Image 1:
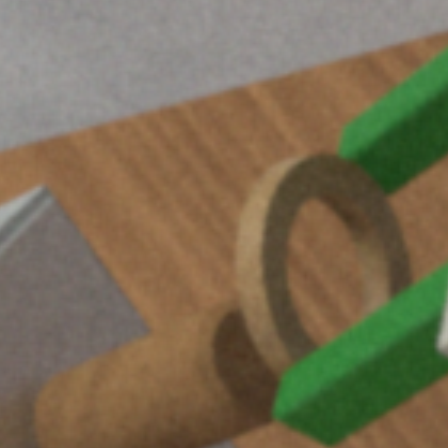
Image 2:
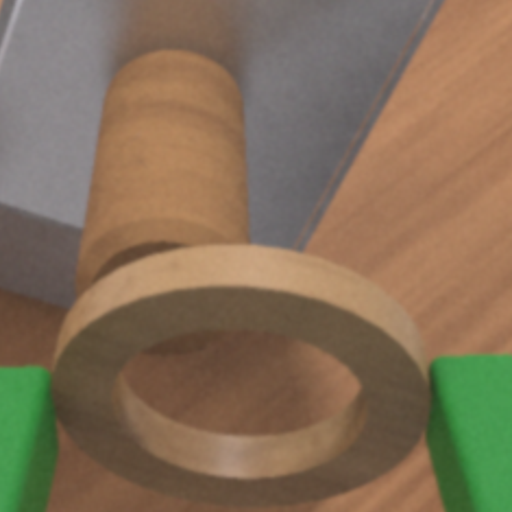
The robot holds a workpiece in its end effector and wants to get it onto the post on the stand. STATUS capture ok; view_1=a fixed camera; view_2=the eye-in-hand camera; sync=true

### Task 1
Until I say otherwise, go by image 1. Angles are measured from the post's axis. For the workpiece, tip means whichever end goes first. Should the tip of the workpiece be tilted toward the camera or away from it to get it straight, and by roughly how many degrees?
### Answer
Away from the camera, 4°
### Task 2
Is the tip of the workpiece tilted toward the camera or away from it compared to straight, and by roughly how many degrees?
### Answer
Toward the camera, 4°
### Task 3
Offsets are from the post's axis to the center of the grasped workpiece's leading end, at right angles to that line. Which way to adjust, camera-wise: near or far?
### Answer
Near.
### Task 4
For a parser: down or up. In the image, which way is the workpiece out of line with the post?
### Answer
up
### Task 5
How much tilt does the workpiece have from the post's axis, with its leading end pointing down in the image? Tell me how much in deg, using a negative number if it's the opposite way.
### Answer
-11
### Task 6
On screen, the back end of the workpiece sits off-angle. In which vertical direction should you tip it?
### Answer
Up
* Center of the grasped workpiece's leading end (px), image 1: [313, 279]
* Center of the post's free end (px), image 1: [252, 360]
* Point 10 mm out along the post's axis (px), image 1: [292, 343]
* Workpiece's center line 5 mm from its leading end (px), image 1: [337, 275]
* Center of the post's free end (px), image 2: [163, 300]
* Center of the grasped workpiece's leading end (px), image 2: [241, 367]
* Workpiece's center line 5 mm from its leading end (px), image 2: [239, 405]
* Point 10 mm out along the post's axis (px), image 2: [160, 356]
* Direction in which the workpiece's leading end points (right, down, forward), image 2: [0.06, -0.70, 0.71]
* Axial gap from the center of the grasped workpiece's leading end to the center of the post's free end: 15.2 mm
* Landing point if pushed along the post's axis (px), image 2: [239, 280]
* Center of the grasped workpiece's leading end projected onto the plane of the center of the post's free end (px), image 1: [252, 306]
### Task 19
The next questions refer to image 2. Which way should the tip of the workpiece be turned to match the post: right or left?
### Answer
Left
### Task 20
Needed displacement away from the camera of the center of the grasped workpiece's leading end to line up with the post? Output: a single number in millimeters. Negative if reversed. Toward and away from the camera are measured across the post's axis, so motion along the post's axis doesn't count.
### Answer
3.2
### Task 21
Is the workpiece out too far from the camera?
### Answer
No
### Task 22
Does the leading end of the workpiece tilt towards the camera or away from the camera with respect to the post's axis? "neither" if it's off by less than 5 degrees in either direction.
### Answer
Towards
